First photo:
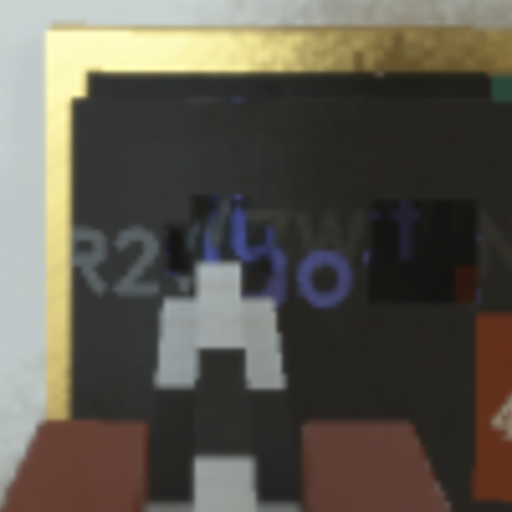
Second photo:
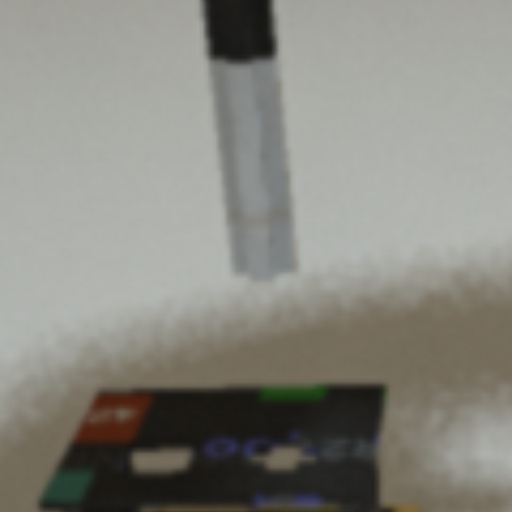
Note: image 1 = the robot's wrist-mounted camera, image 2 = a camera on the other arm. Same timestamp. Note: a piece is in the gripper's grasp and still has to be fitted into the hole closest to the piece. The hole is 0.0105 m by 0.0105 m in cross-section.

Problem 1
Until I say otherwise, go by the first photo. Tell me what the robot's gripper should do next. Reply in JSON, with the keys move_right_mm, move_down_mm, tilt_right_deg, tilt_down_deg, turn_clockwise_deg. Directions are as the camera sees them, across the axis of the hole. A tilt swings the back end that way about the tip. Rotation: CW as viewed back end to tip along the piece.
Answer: {"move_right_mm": 0.0, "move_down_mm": 0.0, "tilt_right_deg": 0, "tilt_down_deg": 0, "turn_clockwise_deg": 0}
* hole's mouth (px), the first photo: (219, 253)
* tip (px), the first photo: (218, 318)
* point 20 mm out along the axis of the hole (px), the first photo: (218, 295)
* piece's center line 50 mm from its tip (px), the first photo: (221, 483)
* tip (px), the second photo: (265, 270)
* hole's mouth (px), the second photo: (283, 452)
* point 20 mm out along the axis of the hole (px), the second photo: (271, 333)
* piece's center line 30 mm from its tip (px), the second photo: (244, 67)
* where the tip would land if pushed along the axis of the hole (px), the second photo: (283, 453)
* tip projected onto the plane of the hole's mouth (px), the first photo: (219, 252)
